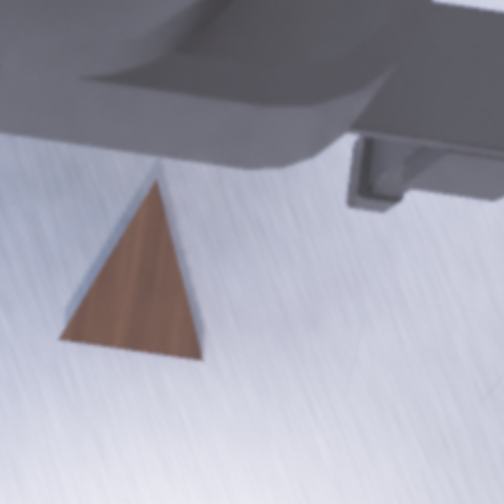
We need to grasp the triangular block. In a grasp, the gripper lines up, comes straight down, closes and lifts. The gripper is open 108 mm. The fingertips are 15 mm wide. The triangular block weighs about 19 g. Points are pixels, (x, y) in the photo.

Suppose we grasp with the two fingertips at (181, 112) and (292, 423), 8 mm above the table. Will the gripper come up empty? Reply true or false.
true
